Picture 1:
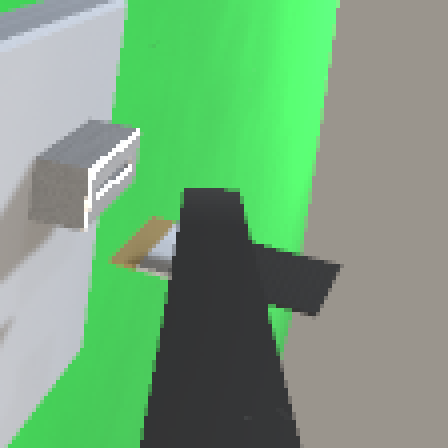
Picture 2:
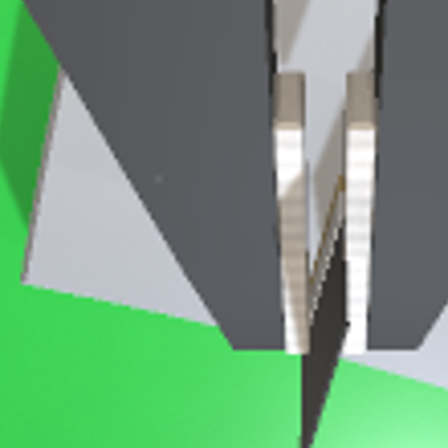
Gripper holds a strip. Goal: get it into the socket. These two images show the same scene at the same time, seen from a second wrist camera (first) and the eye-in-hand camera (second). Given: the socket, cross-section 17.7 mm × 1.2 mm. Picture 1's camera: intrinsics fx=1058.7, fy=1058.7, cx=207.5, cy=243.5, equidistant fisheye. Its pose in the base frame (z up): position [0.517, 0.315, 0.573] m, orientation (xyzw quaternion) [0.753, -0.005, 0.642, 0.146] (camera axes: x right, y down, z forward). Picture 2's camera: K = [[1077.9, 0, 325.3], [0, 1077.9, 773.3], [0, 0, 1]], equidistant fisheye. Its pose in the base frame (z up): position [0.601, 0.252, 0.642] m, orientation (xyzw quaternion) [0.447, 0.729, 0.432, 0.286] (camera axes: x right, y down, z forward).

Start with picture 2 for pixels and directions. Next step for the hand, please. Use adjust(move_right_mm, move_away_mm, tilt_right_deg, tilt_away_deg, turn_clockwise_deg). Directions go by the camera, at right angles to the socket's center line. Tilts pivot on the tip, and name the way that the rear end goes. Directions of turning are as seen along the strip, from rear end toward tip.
adjust(8.1, 3.0, -2, 5, 5)
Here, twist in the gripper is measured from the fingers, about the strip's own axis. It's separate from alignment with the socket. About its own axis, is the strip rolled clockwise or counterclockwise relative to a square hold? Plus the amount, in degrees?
clockwise, 14 degrees
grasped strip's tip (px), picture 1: [132, 238]
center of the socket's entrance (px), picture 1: [115, 177]
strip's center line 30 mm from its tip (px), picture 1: [329, 289]
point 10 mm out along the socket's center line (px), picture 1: [181, 191]
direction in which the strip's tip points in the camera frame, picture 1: [-0.94, -0.24, 0.22]
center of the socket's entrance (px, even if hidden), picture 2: [396, 247]
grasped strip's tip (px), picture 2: [323, 242]
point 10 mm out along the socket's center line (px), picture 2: [397, 298]
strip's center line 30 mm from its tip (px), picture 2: [322, 403]
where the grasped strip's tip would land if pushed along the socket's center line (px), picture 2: [324, 224]
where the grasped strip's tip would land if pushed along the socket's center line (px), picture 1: [107, 233]
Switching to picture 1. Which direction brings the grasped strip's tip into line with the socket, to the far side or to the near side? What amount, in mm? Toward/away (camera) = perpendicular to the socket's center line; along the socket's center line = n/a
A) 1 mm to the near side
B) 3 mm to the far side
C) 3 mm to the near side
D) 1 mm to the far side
C
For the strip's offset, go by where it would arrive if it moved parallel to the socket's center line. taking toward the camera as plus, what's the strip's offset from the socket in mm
-3 mm
